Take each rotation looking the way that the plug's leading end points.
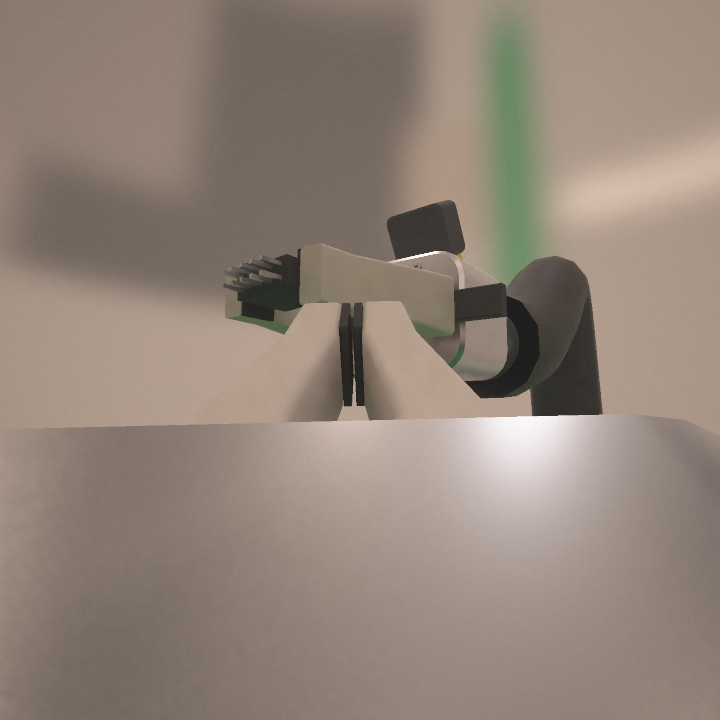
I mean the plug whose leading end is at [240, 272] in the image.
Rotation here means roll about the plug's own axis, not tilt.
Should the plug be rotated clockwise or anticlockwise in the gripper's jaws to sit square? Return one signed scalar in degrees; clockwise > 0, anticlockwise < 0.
-4
